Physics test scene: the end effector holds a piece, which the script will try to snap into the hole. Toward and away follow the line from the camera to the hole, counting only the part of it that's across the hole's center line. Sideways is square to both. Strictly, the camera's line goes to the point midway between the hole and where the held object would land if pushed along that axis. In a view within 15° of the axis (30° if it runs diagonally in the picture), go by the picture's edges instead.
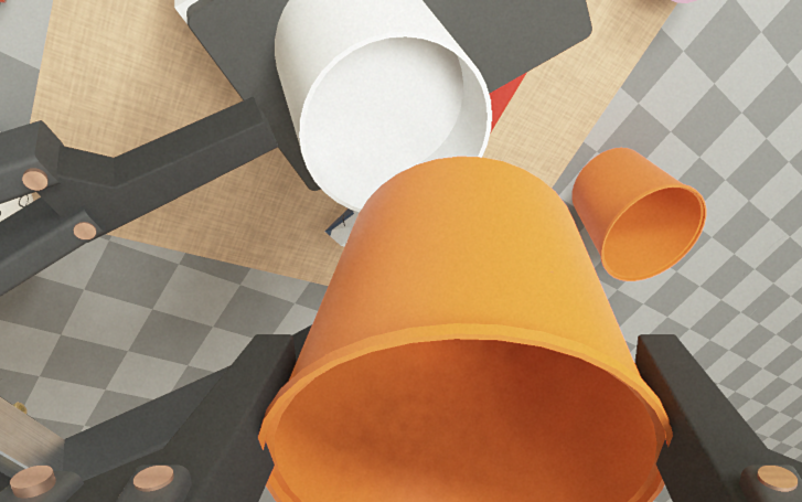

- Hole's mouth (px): (399, 133)
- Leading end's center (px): (464, 257)
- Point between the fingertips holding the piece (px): (465, 371)
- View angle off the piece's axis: 39°
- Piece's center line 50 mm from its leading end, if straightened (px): (547, 415)
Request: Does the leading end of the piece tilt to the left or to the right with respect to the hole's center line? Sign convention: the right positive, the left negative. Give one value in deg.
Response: 17
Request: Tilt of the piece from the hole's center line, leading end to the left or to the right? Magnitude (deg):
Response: Right, 17°
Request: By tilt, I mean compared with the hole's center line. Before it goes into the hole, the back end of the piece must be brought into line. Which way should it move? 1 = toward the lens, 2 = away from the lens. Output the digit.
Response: 2
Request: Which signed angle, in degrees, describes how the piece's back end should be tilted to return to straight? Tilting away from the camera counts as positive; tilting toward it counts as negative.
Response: +7°
